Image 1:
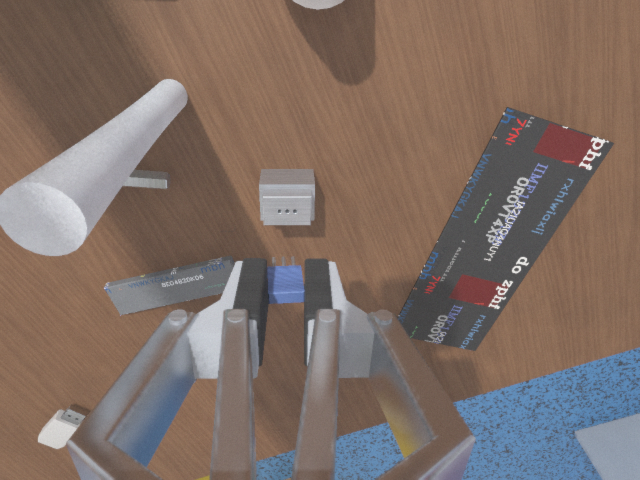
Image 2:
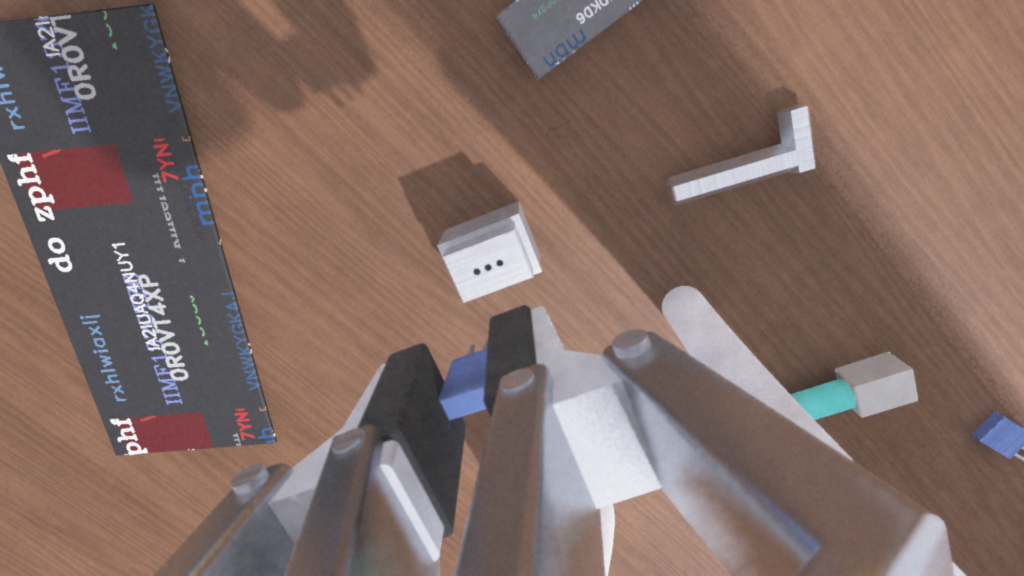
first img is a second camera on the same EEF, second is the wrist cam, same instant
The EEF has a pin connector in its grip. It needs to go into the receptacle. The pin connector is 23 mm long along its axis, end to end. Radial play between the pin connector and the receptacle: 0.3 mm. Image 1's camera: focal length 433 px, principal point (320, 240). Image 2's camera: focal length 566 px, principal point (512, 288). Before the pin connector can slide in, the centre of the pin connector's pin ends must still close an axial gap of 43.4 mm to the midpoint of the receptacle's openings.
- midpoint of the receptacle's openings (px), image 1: (287, 211)
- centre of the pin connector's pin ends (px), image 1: (283, 258)
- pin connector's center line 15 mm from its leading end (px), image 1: (285, 282)
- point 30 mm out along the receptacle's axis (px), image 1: (286, 246)
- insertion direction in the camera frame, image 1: [-0.06, -0.51, 0.86]
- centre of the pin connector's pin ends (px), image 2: (487, 342)
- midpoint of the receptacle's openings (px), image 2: (488, 267)
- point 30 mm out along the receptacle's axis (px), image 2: (481, 306)
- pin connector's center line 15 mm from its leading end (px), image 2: (479, 377)
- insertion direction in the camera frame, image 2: [0.01, -0.33, 0.94]
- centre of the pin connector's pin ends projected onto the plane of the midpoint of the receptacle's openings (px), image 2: (496, 276)
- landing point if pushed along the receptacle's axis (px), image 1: (284, 205)
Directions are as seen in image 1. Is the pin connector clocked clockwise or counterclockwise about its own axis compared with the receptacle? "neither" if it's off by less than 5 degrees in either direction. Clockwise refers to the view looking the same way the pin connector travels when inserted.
neither
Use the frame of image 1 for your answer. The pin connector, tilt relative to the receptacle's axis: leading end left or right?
left
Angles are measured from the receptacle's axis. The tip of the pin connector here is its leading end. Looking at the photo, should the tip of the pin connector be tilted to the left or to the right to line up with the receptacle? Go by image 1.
To the right.
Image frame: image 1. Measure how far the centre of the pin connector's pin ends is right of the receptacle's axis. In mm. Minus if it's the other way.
-1.2
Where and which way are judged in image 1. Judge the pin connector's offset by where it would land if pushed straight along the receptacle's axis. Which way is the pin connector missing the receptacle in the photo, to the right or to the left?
It's missing it to the left.
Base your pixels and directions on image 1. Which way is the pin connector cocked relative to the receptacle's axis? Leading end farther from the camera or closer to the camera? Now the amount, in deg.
0 degrees
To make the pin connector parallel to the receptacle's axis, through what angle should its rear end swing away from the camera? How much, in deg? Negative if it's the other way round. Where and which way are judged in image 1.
0
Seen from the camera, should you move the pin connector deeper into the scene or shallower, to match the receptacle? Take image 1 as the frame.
Deeper
